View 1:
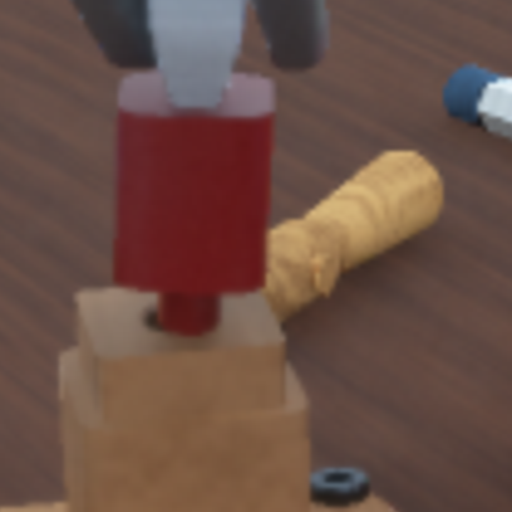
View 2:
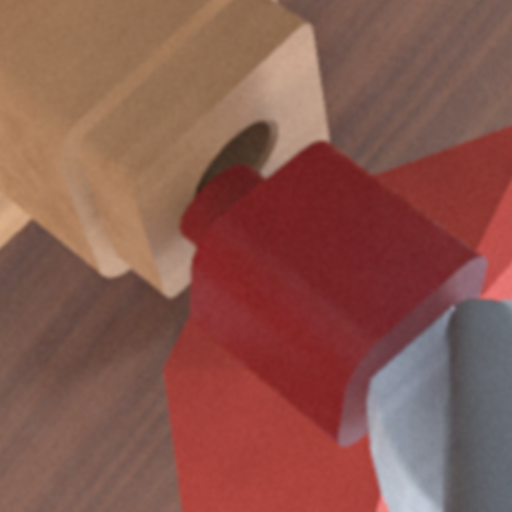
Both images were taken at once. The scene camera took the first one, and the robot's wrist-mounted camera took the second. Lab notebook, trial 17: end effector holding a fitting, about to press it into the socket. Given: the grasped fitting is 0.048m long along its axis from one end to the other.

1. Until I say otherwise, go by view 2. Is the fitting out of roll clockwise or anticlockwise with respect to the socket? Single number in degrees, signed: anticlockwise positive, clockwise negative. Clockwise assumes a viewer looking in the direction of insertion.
-9
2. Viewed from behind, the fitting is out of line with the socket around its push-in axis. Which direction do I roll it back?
Counterclockwise
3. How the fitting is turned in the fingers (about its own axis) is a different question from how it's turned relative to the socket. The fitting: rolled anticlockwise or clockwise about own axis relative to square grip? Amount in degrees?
10° anticlockwise
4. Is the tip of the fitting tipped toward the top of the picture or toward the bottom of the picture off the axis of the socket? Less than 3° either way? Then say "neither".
neither
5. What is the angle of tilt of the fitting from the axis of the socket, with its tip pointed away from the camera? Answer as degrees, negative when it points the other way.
-4
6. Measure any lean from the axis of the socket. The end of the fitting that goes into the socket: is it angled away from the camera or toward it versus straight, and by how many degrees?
Toward the camera, 4°
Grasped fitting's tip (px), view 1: (189, 322)
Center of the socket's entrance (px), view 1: (177, 316)
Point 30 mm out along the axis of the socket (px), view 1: (165, 4)
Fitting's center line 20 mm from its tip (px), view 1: (195, 114)
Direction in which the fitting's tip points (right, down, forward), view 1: [-0.01, 0.89, 0.45]
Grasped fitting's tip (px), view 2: (213, 199)
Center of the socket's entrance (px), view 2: (236, 166)
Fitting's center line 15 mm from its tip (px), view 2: (347, 302)
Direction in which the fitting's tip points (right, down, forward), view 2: [-0.68, -0.62, 0.38]
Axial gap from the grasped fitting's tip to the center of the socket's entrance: 0 mm
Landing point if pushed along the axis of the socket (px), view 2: (210, 196)
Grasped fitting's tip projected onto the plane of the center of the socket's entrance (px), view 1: (189, 326)
